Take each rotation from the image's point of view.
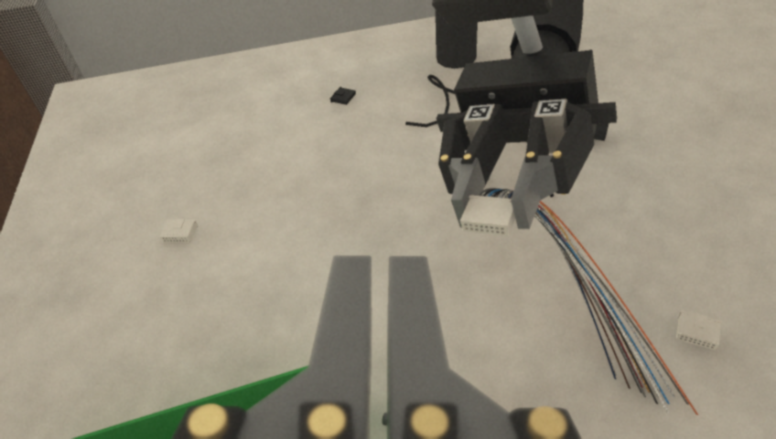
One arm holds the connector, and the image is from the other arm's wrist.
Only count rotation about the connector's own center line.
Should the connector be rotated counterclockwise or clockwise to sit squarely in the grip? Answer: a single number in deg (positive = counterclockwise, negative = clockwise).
5
